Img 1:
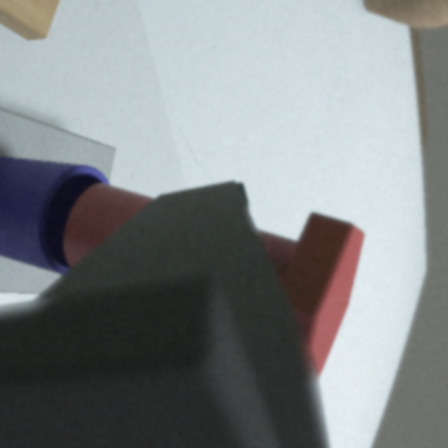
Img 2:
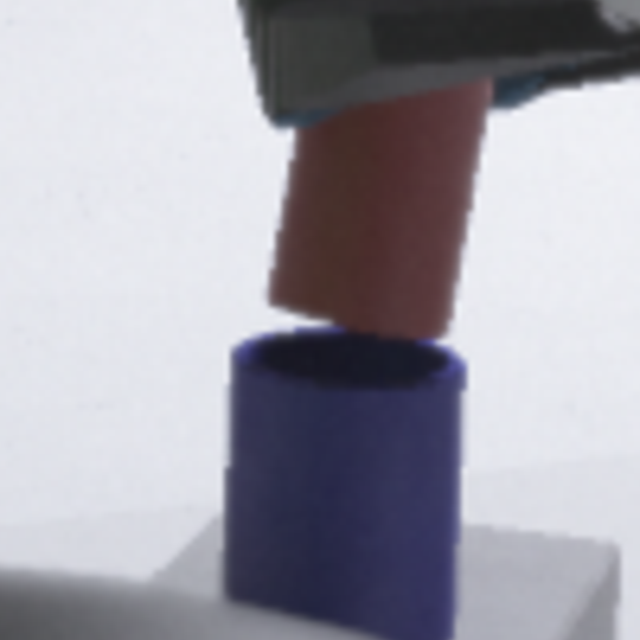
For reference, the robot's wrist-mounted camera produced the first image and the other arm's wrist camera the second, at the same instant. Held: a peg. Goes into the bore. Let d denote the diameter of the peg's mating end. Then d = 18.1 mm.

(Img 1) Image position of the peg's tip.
(94, 228)
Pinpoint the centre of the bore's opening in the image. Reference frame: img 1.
(81, 221)
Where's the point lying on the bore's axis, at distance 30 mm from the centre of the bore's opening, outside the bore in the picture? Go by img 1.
(207, 247)
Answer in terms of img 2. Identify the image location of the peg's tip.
(357, 316)
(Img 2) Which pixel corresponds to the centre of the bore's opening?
(348, 355)
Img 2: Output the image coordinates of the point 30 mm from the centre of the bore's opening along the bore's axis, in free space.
(360, 45)
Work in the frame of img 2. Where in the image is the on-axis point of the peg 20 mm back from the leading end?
(393, 110)
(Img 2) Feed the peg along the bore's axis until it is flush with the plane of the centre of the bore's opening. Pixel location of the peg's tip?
(355, 356)
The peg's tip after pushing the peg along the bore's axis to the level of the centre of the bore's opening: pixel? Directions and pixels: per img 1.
(80, 225)
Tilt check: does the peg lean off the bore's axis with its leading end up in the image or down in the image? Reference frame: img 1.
up
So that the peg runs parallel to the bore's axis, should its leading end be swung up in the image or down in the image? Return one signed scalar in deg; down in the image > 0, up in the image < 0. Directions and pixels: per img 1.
6
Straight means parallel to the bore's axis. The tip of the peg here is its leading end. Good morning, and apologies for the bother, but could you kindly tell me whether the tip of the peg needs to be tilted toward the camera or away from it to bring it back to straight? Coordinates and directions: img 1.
Away
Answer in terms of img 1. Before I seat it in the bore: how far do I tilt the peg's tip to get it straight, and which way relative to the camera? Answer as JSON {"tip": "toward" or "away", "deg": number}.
{"tip": "away", "deg": 7}
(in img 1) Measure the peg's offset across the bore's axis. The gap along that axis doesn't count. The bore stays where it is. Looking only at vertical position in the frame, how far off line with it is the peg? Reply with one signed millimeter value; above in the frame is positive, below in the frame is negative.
-1 mm
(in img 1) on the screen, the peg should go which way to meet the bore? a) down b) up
b
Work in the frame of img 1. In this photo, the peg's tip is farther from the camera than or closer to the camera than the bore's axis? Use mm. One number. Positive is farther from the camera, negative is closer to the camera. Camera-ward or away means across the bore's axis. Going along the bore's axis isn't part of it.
0
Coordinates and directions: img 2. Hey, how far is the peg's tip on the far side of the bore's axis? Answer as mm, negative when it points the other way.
0
